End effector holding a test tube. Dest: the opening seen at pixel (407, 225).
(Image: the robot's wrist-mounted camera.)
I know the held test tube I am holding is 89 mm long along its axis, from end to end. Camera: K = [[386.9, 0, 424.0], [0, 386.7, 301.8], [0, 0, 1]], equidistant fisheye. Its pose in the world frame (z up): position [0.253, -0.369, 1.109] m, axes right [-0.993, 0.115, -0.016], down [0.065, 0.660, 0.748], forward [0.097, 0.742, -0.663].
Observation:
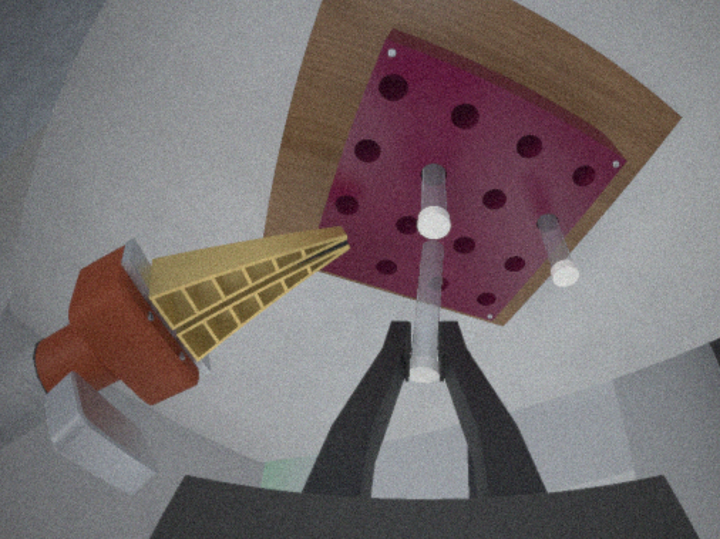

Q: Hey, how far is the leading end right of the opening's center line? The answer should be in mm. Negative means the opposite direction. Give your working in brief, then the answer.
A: Leading end at [433, 246], opening at [407, 225]
Gap along the axis ≈ 13.9 mm
Pushed straight in, it lands at [433, 233]
Its miss has a component of 25.7 px right
Scale that way ≈ 1.56 px/mm
Offset = 25.7 / 1.56 = 16.5 mm
=> 16.5

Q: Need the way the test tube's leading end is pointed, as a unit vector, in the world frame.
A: [-0.06, -0.03, -1.00]

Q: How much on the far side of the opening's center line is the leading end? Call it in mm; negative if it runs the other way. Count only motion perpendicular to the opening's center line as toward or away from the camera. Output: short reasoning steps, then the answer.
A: Leading end at [433, 246], opening at [407, 225]
Gap along the axis ≈ 13.9 mm
Pushed straight in, it lands at [433, 233]
Its miss has a component of 6.7 px away from the camera
Scale that way ≈ 1.23 px/mm
Offset = 6.7 / 1.23 = 5.4 mm
=> 5.4

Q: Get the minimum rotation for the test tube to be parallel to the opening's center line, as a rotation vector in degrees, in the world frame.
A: [2, -3, 0]

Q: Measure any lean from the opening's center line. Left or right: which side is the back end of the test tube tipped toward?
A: Left

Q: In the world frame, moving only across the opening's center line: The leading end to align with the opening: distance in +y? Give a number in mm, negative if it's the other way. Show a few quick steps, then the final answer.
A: Move right ≈ -16.4 mm, along [-0.99, 0.15, 0.00]
Move away from the camera ≈ -5.4 mm, along [0.15, 0.99, 0.00]
y: -16.4 × 0.15 + -5.4 × 0.99 = -7.8 mm
=> -7.8

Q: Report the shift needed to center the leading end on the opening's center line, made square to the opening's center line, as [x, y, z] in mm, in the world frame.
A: [15.4, -7.9, 0.0]

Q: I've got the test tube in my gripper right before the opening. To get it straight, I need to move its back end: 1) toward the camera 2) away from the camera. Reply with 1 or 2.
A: 1
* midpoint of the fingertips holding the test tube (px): [424, 333]
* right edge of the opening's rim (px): [419, 225]
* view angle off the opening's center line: 37 degrees
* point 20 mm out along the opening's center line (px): [406, 245]
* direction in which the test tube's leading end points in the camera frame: [0.07, -0.77, 0.63]
